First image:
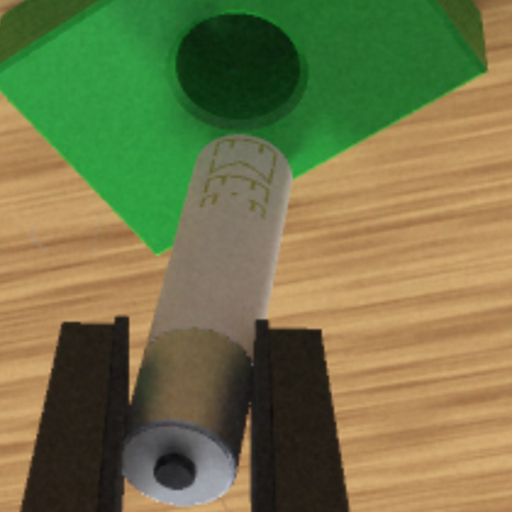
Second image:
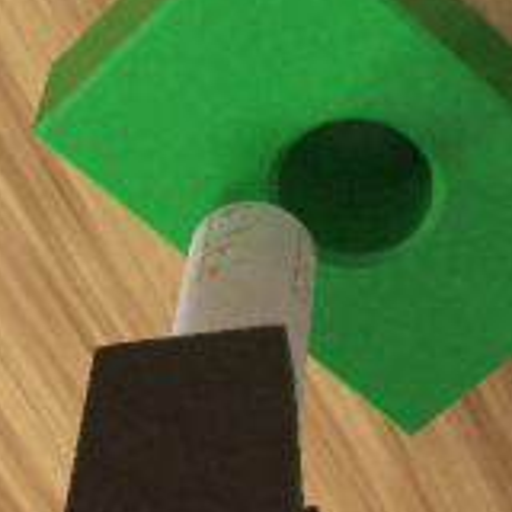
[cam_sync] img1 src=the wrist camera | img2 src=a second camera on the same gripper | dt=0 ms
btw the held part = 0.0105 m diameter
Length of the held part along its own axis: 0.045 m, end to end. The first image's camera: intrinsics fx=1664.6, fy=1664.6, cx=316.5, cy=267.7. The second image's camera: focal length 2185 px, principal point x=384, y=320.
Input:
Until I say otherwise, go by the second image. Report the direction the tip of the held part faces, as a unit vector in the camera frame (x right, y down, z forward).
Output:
[0.02, -0.48, 0.88]
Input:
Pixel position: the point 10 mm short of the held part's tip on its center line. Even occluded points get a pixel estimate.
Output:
x=244, y=314
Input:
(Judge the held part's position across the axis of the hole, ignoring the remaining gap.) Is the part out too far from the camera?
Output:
Yes
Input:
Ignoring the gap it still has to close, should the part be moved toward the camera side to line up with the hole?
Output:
Yes
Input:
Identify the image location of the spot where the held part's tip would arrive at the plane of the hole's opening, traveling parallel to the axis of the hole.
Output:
x=258, y=216
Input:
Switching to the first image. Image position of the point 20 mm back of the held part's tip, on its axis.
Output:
x=216, y=291
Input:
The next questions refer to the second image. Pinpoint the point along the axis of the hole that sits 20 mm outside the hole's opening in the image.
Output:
x=348, y=325
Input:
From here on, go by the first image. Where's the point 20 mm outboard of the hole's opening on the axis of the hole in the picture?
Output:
x=227, y=183
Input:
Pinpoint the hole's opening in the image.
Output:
x=237, y=72
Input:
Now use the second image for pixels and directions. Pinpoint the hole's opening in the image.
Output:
x=355, y=193
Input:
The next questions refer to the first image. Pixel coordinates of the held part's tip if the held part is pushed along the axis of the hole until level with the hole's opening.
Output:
x=246, y=138
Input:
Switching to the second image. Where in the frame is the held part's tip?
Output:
x=253, y=256
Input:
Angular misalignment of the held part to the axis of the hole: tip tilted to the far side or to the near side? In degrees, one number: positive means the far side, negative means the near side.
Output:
5
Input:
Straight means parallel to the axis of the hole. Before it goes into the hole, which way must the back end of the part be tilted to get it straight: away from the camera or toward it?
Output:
The back end must be tilted 5° away from the camera.
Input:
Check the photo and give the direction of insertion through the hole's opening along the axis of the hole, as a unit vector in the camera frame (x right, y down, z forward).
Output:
[0.01, -0.56, 0.83]
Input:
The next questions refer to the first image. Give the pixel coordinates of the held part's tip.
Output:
x=243, y=173
